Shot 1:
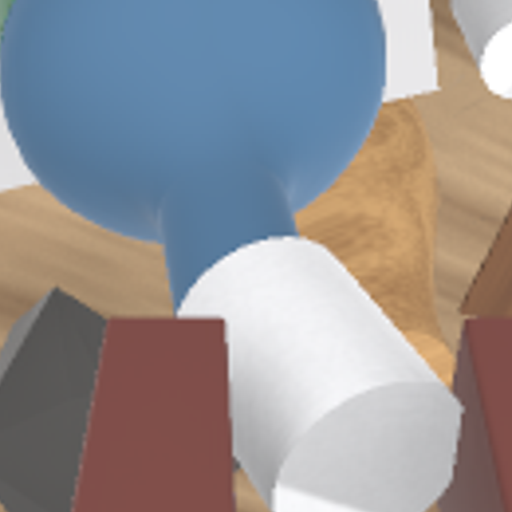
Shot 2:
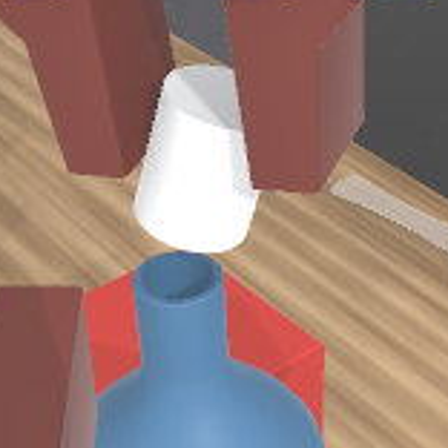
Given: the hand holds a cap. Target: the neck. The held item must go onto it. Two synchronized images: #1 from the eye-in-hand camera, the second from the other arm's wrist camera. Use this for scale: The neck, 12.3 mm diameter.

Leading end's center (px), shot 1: [259, 316]
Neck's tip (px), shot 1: [246, 316]
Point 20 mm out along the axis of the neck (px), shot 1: [286, 494]
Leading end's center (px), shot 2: [190, 217]
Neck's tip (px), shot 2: [177, 276]
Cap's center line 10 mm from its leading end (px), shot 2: [207, 156]
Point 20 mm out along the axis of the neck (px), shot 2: [166, 148]
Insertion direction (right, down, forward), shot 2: [0.06, 0.82, 0.57]
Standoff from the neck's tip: 6 mm
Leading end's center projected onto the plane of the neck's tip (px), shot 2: [193, 253]
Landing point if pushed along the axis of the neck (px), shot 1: [248, 268]
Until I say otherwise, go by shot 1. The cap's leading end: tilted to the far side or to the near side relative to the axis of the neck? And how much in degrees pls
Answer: 2 degrees to the far side
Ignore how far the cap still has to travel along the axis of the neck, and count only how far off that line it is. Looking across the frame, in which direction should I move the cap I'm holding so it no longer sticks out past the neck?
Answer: To the left.
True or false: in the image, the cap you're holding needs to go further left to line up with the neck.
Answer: True
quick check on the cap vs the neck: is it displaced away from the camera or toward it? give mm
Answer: toward the camera, 5 mm
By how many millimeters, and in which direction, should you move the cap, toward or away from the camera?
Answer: 5 mm away from the camera
